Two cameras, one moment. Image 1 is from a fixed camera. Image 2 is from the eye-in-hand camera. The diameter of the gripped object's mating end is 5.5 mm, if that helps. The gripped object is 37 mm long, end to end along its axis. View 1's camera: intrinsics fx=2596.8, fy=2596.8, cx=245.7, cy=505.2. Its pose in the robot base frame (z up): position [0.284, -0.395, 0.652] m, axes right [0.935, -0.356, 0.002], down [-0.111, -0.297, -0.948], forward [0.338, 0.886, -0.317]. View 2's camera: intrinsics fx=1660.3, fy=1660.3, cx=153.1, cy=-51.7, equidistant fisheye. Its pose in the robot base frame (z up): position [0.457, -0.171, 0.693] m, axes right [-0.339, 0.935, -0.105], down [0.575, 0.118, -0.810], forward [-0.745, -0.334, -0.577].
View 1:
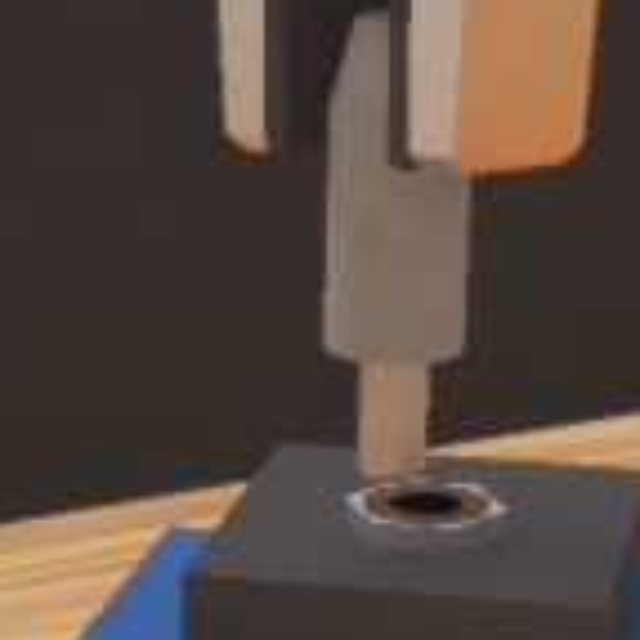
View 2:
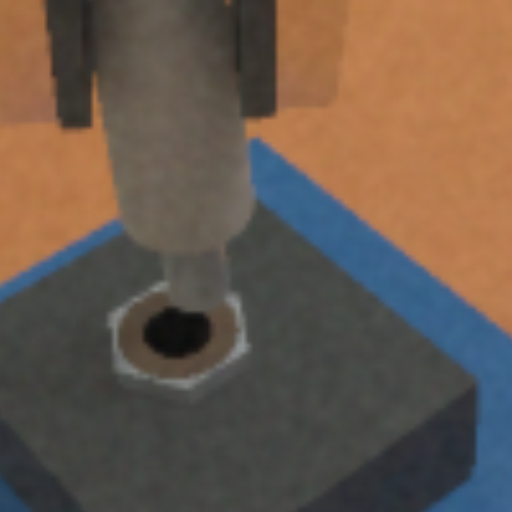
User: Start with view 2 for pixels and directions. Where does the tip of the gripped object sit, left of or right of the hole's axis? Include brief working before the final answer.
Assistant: Tip at (199, 295), hole at (178, 332)
Gap along the axis ≈ 2.3 mm
Pushed straight in, it lands at (201, 312)
Its miss has a component of 26.3 px right
Scale that way ≈ 11.49 px/mm
Offset = 26.3 / 11.49 = 2.3 mm
=> Right
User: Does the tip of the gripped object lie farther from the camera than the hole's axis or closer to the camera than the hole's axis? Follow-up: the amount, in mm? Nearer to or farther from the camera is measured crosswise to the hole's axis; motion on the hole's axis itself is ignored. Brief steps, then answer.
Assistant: View 2: tip at (199, 295), hole at (178, 332)
View 1: tip at (390, 476), hole at (425, 503)
Let g be the gap along the axis, d the offset away from view 2's camera, and s the offset to the right in view 2
s ≈ 2.3 mm
In view 2 it looks 2.9 mm out along the axis: 0.66 g + 0.75 d - 0.01 s = 2.9
In view 1 it looks 2.2 mm out along the axis: 0.95 g - 0.24 d + 0.2 s = 2.2
Solving: g = 2.3 mm, d = 1.9 mm
=> 1.9 mm farther
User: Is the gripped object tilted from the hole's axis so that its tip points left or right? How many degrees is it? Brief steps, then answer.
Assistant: Tip at (199, 295)
30 mm back along its center line: (159, 25)
If it were straight, that would be at (164, 24)
The difference has a component of 5.0 px left
At about 13.37 px/mm, that's 5.0 / 13.37 = 0.4 mm
Its top leans asin(0.4 / 30) = 1° that way, so its tip points right
=> 1° right
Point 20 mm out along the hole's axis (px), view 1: (431, 264)
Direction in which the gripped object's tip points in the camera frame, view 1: [-0.01, 0.95, 0.33]
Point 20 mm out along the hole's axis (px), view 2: (153, 165)
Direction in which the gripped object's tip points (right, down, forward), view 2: [0.12, 0.81, 0.58]
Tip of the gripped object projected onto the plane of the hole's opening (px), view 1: (389, 502)
